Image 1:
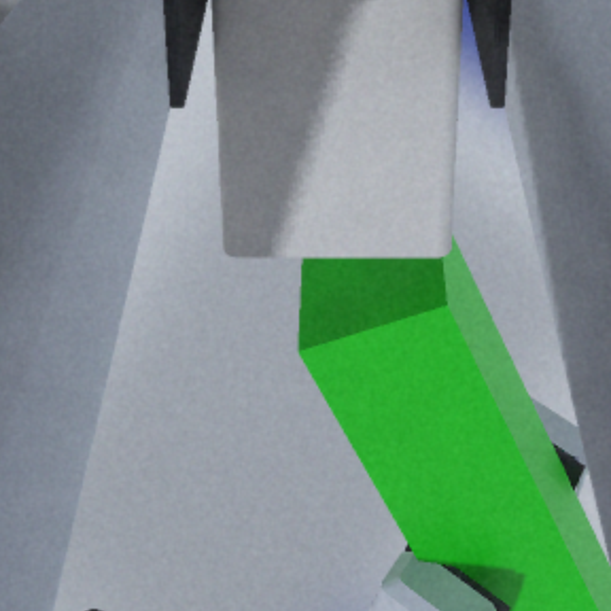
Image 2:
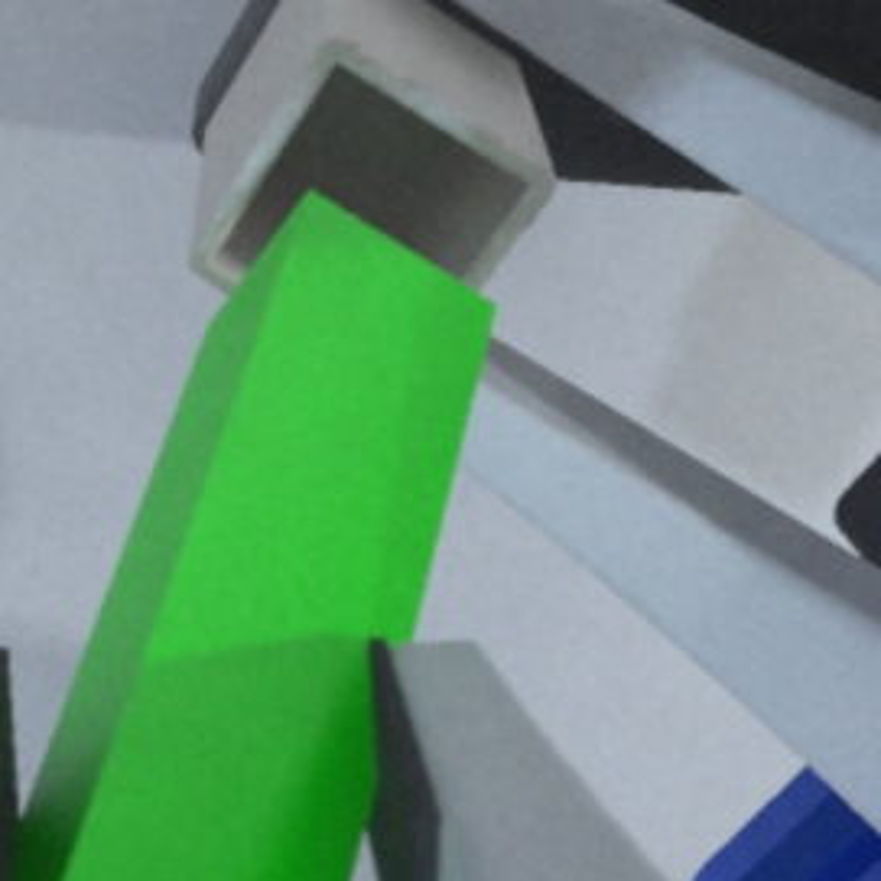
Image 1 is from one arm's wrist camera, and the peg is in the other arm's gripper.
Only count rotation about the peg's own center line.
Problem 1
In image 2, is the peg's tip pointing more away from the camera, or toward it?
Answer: away

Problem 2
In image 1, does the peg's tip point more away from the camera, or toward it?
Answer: toward

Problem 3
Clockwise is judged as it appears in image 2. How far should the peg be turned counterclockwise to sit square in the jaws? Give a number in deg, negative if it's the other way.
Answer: +27.7

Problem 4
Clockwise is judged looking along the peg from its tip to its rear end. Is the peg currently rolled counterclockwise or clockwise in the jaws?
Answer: counterclockwise

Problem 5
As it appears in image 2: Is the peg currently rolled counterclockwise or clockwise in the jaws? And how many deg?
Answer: clockwise, 27.7°
